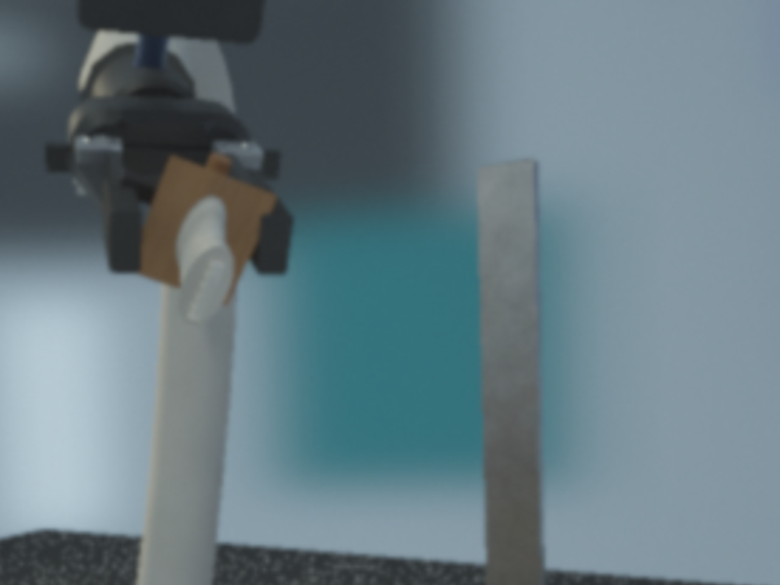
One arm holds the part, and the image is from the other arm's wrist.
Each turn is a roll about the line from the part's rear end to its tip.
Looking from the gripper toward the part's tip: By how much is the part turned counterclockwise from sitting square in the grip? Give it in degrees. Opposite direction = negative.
17.2

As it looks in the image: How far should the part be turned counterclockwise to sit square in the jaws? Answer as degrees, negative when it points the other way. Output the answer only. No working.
17.2

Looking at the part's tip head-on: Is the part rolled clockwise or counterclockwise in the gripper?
clockwise

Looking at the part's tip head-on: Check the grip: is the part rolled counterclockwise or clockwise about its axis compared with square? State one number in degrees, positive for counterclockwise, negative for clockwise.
-17.2
